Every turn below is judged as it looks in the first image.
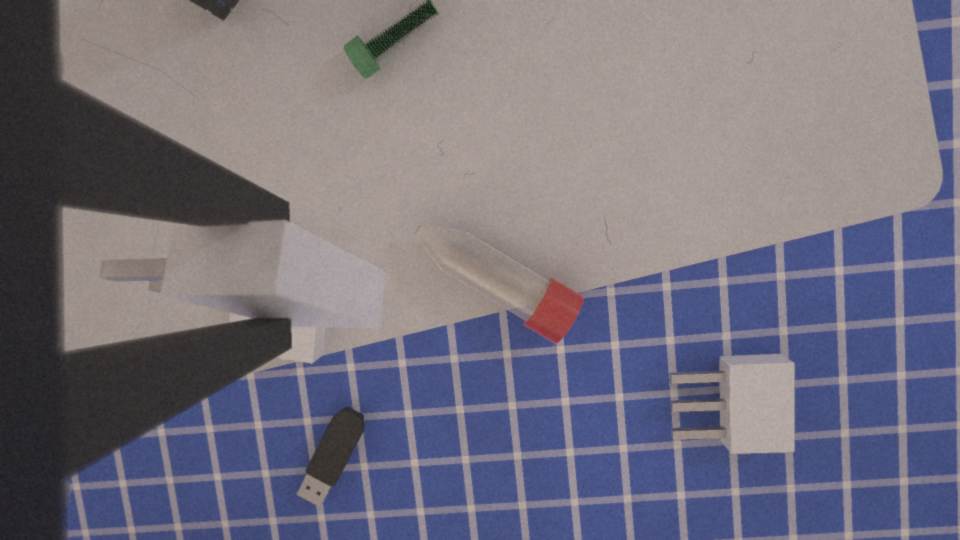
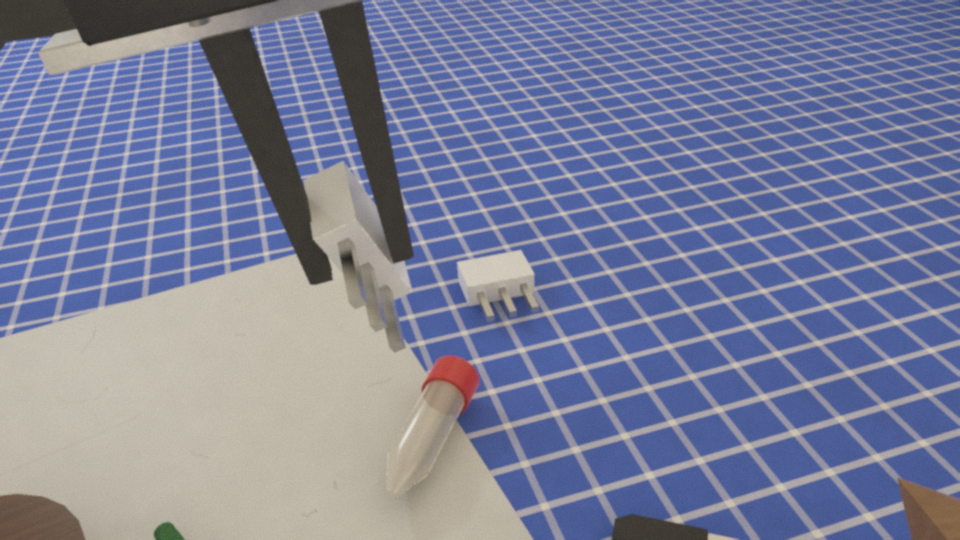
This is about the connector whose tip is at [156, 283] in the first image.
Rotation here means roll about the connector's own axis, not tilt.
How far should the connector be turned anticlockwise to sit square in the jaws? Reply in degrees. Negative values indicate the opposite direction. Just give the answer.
+14
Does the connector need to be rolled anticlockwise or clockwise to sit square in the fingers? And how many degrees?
anticlockwise, 14°
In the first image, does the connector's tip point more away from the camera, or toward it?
away
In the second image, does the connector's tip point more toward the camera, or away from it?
toward
